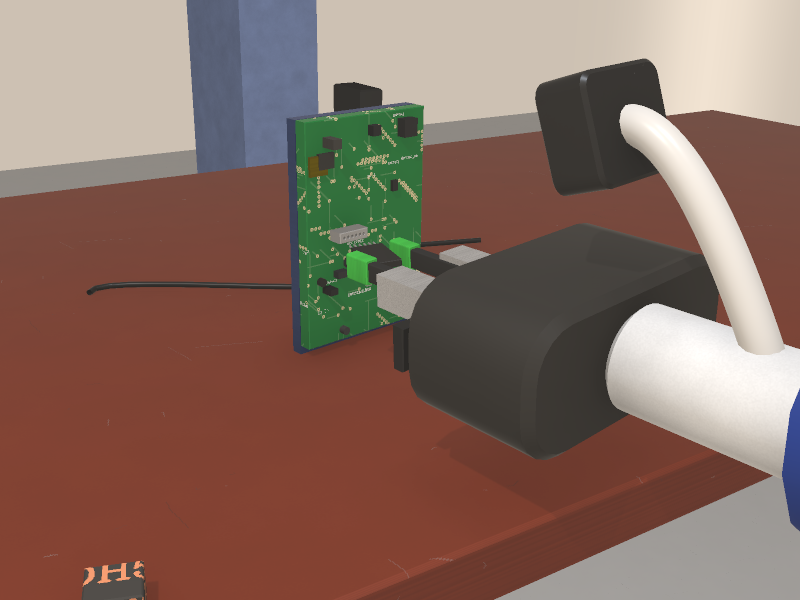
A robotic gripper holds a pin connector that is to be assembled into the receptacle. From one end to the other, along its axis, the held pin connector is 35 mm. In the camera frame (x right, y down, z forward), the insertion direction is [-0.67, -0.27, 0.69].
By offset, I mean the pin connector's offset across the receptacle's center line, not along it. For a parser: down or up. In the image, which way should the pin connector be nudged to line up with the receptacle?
up
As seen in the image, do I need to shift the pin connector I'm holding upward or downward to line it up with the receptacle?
upward
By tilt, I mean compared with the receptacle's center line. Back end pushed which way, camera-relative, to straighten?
Away from the camera.
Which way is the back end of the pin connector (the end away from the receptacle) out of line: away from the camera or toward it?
Toward it
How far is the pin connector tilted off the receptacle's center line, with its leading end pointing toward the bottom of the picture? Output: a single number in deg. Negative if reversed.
-9
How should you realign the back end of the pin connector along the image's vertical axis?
Tilt it up
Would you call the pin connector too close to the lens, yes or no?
No
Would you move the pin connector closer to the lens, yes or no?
Yes
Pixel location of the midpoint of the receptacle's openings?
[354, 235]
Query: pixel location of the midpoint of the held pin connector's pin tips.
[361, 244]
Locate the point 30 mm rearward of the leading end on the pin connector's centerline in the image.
[382, 262]
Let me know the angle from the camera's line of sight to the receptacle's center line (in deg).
42 deg
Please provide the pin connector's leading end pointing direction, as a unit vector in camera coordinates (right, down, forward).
[-0.37, -0.34, 0.86]
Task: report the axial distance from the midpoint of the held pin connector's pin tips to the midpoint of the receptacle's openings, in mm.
5.7 mm
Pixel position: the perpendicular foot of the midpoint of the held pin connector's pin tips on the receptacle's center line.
[361, 238]
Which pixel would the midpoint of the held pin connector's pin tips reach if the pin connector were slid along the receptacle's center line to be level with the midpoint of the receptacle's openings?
[354, 241]
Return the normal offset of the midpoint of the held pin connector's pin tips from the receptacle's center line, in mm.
3.1 mm
